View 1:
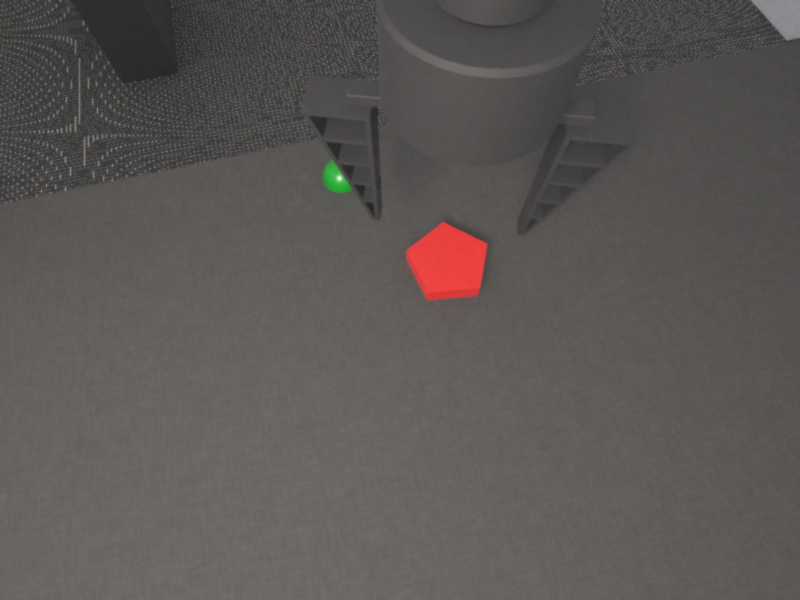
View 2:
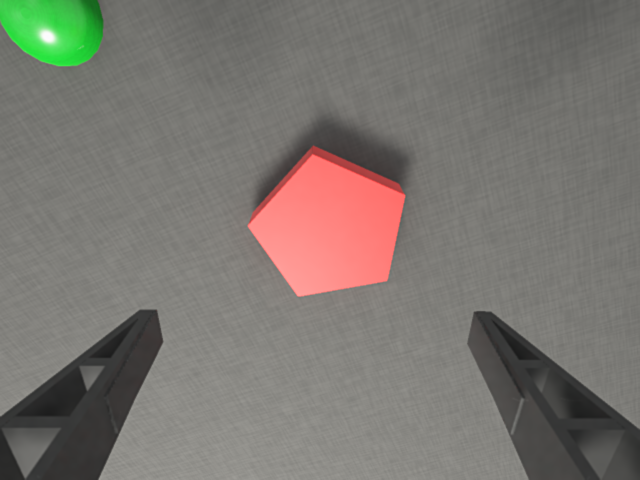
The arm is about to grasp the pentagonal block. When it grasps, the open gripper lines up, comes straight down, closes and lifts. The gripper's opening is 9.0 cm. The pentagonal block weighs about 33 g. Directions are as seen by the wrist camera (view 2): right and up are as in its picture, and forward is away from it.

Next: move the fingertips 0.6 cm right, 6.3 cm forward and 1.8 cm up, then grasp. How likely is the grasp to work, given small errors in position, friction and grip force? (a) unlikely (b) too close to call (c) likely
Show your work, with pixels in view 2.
Open fingertips: (228, 255) and (431, 256)
Their height above the table: 0.5 cm
Way in: clear.
The fingers overlap it by 0.8 cm from their tips.
Width at the pads: 5.1 cm
Once gripped, the pads press on it about 20° from head-on.
Weight: about 33 g
Center of mass: (329, 226), 1.5 cm horizontally from the middle of where it's gripped
The pads can hold that.
Answer: c
